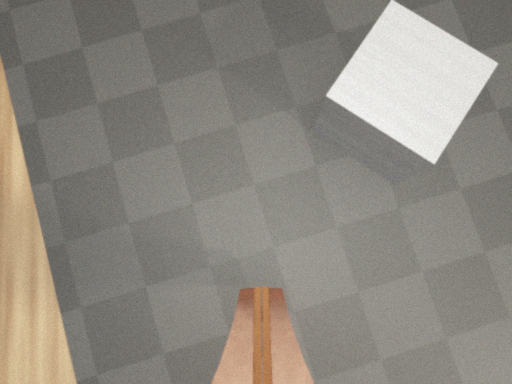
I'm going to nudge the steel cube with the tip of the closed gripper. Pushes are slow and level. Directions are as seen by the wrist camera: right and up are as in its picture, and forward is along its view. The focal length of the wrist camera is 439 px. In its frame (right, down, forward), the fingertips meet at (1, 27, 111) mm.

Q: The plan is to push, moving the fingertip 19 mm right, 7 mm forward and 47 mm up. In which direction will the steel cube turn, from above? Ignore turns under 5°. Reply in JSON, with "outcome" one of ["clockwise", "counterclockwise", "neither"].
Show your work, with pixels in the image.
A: The push goes from (261, 297) to (332, 115).
In the image, it goes mostly up.
The center of mass is at (393, 101). Projected to the push's height, it's at (388, 108).
The push's line passes left of the center of mass.
Pushing up, left of the center of mass, turns it clockwise.
Answer: {"outcome": "clockwise"}

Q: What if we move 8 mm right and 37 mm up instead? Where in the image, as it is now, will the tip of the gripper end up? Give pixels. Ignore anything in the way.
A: (295, 149)

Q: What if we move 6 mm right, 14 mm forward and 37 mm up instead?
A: (282, 155)

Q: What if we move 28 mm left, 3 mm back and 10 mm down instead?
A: (145, 339)
